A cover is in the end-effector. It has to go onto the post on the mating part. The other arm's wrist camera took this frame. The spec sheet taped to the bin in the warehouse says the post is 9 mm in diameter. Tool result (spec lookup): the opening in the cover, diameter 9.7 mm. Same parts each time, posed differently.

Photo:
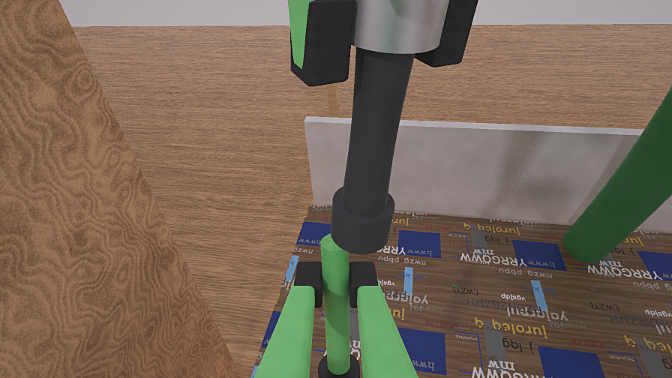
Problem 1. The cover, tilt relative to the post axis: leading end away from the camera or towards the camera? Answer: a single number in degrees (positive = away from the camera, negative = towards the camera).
10
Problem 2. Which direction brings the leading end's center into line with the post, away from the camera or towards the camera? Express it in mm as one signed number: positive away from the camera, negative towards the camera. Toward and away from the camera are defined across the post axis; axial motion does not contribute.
5.2
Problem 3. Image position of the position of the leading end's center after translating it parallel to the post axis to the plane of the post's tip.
(359, 246)

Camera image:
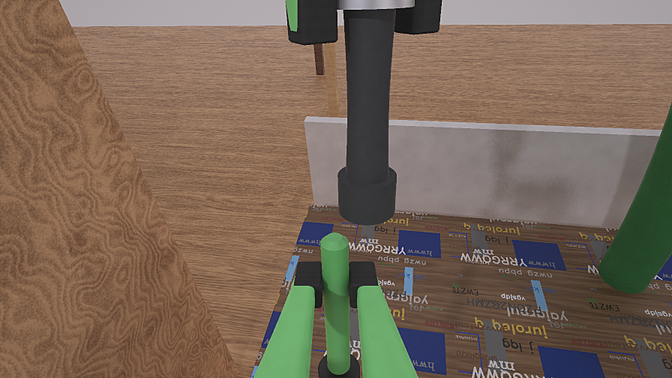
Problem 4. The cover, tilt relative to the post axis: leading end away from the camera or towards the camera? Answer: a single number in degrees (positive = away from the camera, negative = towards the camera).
0
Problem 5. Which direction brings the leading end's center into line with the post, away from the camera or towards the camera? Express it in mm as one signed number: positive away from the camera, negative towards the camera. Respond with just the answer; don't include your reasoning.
-2.0
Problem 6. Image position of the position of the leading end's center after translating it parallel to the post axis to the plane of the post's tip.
(366, 233)

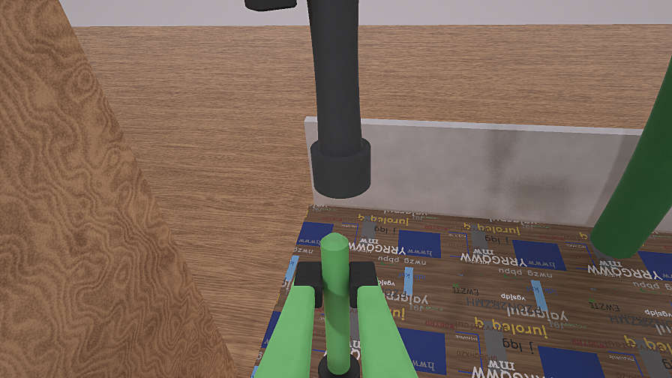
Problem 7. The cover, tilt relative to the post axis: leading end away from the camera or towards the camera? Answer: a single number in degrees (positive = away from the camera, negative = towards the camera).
5
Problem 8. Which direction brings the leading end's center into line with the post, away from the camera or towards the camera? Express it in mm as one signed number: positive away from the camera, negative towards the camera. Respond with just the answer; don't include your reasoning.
-3.7
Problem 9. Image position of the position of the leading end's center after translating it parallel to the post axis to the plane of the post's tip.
(343, 230)

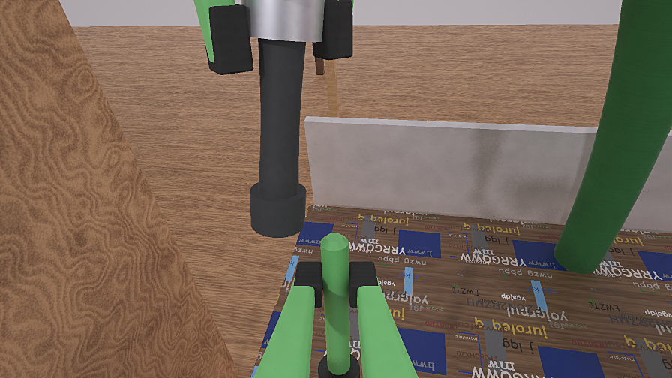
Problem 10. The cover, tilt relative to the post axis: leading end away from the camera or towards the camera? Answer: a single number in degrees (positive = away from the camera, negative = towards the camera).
-3
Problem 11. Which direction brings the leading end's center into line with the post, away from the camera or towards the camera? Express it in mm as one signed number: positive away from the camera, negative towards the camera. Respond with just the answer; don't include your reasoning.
-7.0
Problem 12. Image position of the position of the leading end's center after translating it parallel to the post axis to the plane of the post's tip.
(278, 229)

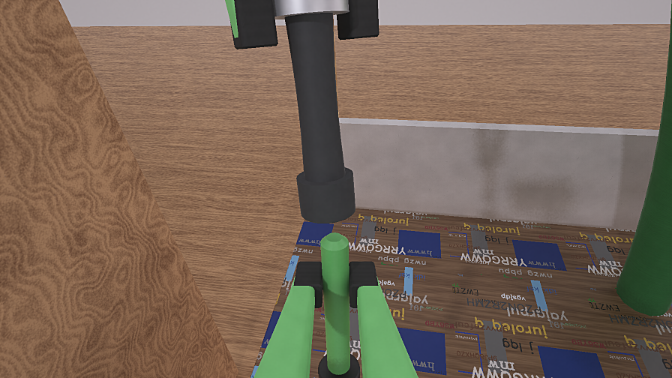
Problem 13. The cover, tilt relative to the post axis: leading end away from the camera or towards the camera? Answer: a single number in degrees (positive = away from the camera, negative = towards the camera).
-6
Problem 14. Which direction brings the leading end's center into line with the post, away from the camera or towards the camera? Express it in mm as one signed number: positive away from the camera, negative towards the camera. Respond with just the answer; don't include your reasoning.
-3.9
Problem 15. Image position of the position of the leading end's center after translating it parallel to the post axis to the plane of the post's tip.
(329, 230)

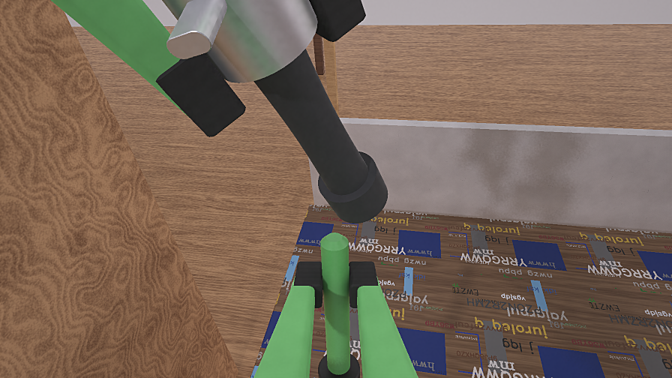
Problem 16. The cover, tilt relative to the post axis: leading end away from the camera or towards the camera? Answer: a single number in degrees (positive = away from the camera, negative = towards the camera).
27
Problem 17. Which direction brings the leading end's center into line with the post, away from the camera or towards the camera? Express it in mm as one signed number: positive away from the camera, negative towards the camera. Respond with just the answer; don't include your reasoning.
-1.4
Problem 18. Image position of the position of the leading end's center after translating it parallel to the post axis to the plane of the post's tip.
(360, 234)

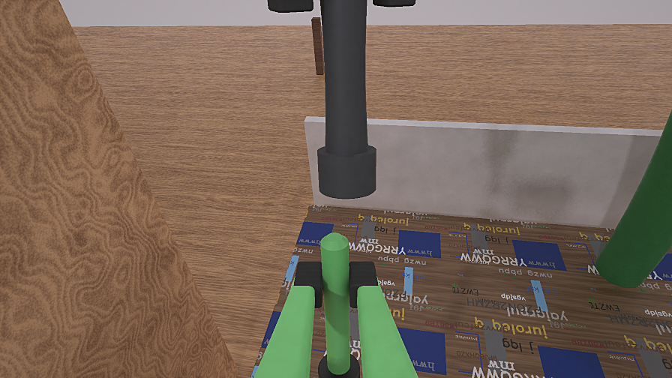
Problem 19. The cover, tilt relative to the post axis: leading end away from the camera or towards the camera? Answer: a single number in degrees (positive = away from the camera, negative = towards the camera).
-9
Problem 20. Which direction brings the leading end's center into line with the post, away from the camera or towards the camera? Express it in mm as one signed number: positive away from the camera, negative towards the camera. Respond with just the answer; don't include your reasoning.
-2.9
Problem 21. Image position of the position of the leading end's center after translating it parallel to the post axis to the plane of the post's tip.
(348, 231)

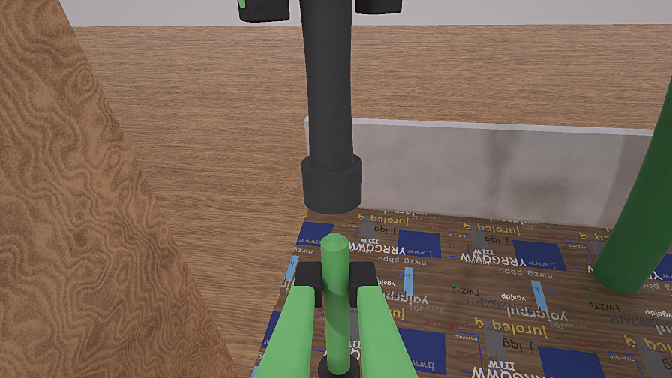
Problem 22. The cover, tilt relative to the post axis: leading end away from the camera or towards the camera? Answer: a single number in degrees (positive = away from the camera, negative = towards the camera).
0
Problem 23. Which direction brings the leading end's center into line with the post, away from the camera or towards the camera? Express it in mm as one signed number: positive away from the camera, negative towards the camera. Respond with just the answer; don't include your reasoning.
0.0
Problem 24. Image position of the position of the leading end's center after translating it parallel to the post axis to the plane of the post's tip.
(334, 237)
